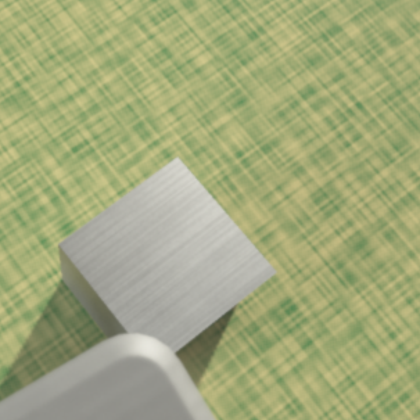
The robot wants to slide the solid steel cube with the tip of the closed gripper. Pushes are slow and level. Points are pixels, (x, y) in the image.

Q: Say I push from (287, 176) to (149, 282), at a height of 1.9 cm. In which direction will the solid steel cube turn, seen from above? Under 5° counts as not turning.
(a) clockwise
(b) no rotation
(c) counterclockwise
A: b

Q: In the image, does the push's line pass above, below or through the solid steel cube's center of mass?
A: Through it

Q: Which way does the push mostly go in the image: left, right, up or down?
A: left
